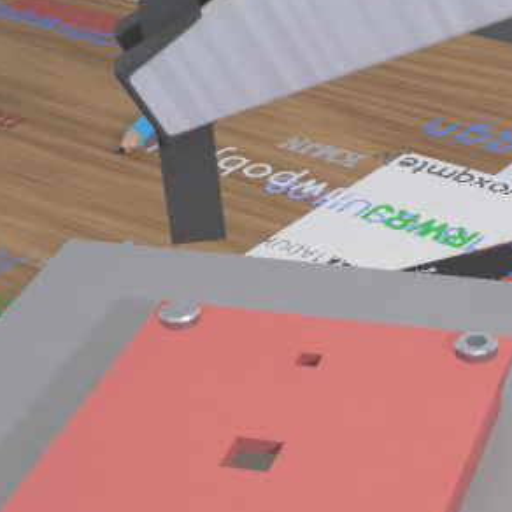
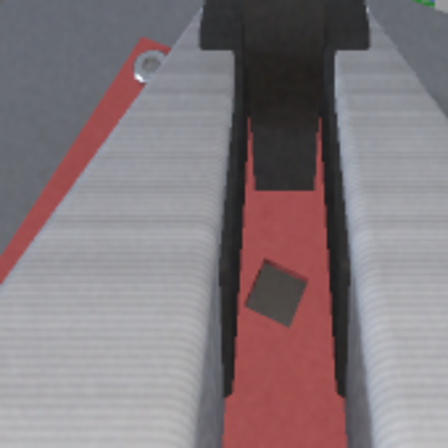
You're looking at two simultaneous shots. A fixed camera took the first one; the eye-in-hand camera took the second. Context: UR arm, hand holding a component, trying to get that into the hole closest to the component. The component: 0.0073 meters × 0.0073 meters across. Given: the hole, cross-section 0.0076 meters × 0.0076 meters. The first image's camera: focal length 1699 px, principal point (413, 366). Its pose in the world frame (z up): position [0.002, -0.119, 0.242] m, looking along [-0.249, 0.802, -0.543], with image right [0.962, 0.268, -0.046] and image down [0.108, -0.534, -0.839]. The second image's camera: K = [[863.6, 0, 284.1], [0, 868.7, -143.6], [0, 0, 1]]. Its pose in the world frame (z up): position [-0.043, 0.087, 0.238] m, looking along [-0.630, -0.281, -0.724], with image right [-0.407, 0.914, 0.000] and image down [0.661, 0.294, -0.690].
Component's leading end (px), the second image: (284, 162)
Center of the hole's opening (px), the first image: (252, 454)
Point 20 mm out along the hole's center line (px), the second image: (275, 243)
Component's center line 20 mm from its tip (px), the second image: (284, 81)

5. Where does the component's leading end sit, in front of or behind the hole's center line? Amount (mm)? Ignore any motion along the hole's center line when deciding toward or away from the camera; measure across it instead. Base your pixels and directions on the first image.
1.3 mm behind
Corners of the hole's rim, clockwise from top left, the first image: (236, 436), (285, 442), (267, 472), (218, 465)
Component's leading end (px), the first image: (198, 230)
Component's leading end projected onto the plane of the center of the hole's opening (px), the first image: (227, 452)
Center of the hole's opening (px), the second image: (276, 292)
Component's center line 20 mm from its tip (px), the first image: (180, 93)
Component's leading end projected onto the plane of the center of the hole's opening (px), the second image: (284, 267)
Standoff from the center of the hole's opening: 37.2 mm
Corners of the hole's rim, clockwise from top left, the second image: (264, 257), (309, 278), (289, 328), (243, 305)
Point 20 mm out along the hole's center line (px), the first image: (238, 338)

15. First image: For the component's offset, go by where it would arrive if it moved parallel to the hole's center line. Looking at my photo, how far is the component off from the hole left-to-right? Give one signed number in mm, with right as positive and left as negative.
-3.6 mm

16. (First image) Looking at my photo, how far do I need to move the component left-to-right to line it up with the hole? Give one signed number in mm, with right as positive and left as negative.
+3.6 mm
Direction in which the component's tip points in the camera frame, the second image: [0.00, 0.69, 0.72]

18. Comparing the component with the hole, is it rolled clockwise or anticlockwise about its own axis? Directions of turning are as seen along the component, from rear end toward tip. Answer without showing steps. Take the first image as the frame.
Anticlockwise

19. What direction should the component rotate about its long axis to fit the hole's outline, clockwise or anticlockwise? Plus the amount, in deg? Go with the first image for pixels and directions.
24° clockwise

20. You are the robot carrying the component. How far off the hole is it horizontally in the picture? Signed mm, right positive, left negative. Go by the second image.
+1.3 mm

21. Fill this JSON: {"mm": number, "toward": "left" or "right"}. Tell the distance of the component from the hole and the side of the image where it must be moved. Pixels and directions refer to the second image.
{"mm": 1.3, "toward": "left"}

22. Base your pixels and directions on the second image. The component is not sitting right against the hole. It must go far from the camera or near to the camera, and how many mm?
Near to the camera, by 3.6 mm.
